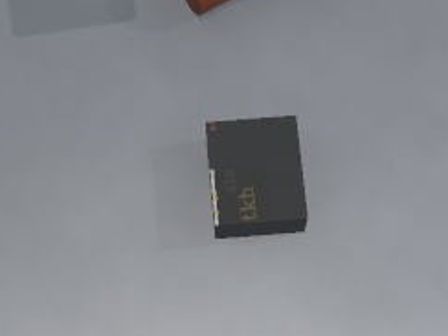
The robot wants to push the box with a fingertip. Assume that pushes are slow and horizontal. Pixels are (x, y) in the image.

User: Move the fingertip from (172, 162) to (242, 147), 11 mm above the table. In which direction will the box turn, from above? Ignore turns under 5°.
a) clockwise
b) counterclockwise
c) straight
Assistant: a
